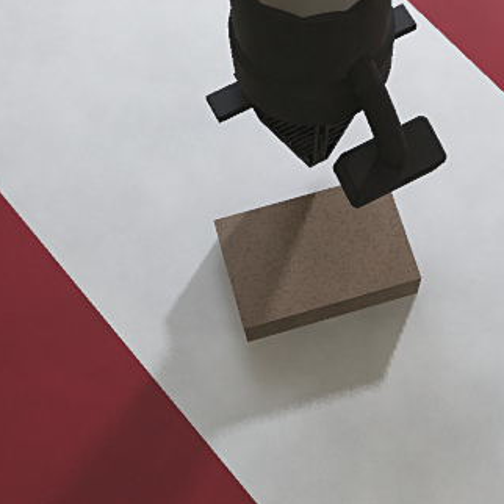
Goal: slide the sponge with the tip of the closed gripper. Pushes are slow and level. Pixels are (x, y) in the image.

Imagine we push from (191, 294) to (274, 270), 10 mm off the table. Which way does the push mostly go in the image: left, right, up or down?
right

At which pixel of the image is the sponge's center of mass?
(316, 257)

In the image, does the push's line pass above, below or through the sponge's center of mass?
Through it

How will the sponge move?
It slides along with almost no turn.
